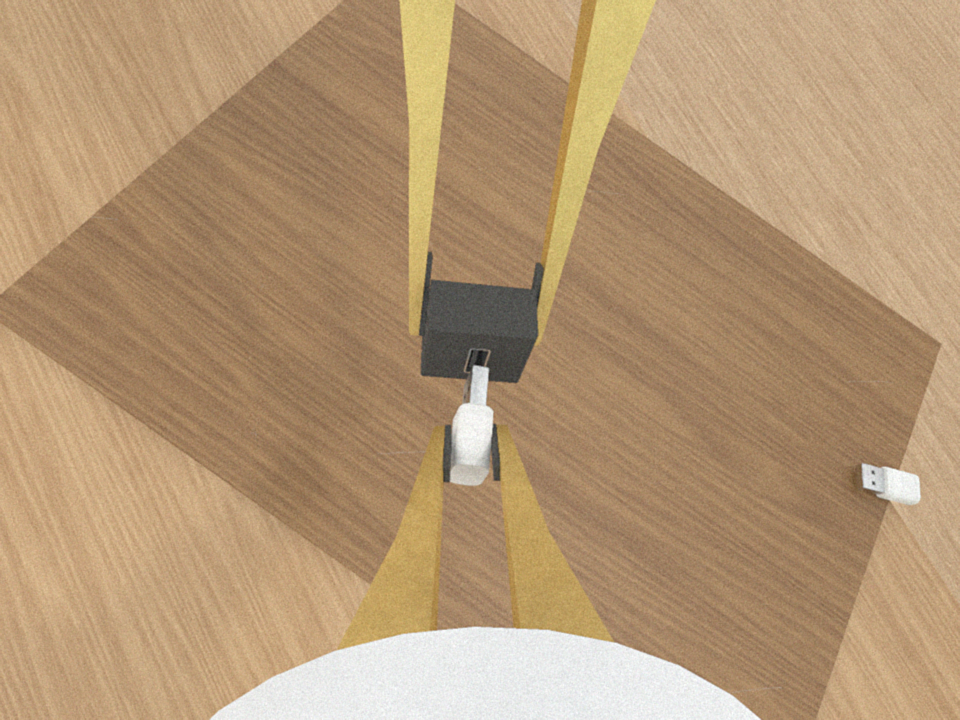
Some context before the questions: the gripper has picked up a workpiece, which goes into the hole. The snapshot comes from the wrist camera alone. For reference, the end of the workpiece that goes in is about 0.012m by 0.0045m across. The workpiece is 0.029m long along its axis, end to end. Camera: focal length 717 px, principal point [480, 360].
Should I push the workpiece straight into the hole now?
Not yet. Tilt the workpiece's rear end 4° right, pivoting on its tip. Twist it 4° counterclockwise, as seen from its rear end. Then slide it straight in.
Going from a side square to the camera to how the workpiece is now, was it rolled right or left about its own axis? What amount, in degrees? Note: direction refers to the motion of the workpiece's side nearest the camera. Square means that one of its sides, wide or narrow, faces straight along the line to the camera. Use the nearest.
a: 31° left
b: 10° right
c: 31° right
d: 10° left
b
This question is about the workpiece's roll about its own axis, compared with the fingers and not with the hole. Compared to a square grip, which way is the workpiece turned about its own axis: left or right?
right
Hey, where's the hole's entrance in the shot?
[476, 361]
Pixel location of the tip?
[476, 376]
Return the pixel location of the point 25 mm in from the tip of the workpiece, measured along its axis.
[469, 459]
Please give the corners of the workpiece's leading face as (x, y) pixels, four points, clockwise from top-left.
[473, 364], [489, 367], [479, 387], [464, 384]
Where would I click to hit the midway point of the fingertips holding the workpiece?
[470, 431]
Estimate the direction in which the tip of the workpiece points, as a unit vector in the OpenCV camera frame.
[0.07, -0.86, 0.50]
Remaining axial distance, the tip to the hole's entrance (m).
0.0047 m
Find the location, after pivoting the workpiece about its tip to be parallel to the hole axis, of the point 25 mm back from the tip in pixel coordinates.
[476, 459]
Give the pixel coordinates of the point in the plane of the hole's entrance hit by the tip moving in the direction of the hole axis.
[476, 361]
